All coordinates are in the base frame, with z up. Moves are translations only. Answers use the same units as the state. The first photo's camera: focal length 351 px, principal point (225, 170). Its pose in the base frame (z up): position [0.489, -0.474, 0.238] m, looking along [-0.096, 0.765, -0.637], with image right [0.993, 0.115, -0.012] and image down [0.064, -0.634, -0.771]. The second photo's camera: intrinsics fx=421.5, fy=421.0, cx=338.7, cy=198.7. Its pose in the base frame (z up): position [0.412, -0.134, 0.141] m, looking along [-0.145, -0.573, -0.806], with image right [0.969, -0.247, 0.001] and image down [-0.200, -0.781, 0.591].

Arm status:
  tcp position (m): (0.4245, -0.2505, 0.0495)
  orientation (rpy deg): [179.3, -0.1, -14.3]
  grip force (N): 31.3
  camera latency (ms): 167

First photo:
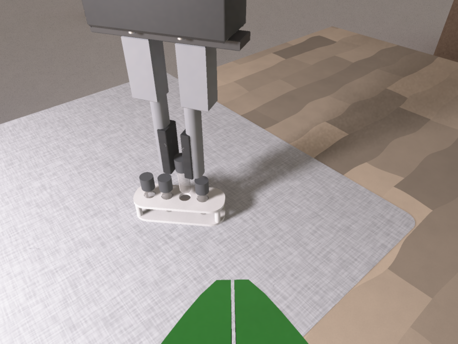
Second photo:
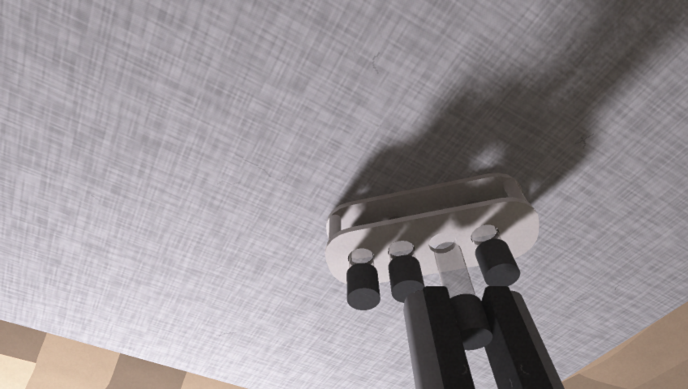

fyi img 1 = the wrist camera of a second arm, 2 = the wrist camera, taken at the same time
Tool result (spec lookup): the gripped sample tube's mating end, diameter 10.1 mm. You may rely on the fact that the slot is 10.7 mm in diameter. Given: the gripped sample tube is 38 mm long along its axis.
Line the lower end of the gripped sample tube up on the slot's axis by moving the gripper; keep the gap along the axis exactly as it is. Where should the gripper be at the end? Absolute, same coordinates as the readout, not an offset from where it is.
(0.4239, -0.2528, 0.0495)

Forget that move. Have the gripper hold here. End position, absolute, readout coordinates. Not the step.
(0.4245, -0.2505, 0.0495)
